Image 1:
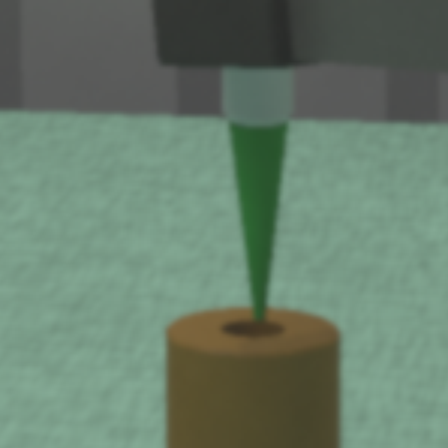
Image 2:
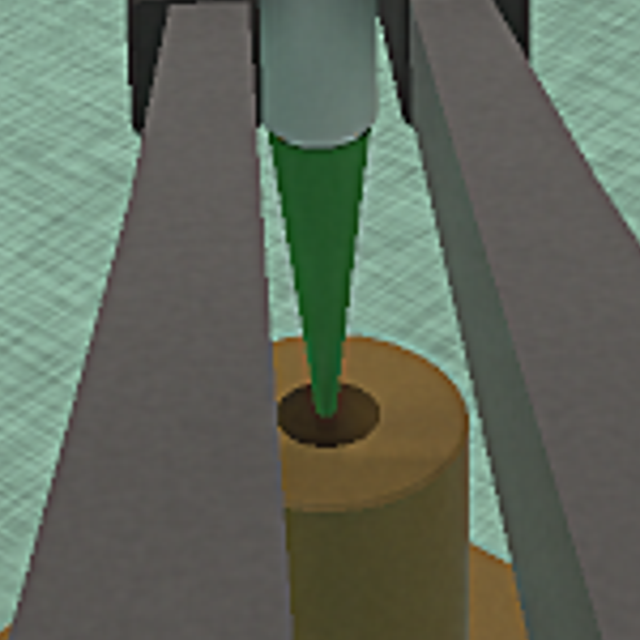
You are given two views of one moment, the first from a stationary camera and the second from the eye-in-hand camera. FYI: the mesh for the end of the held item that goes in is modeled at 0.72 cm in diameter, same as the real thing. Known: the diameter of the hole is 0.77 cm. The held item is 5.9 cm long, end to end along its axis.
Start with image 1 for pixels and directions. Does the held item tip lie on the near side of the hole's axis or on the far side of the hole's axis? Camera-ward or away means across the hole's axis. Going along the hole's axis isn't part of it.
Near side
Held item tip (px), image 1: [259, 319]
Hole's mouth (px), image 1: [252, 328]
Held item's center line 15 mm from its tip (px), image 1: [258, 194]
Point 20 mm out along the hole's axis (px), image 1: [251, 162]
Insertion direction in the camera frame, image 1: [0.01, 0.99, 0.10]
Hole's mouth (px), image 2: [327, 413]
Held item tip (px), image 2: [326, 410]
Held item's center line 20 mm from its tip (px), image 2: [320, 171]
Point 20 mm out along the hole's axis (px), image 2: [321, 178]
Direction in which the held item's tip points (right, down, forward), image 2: [0.03, 0.93, 0.37]
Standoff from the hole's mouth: 0.0016 m
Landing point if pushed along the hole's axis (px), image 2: [326, 428]
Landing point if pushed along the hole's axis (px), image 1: [259, 332]
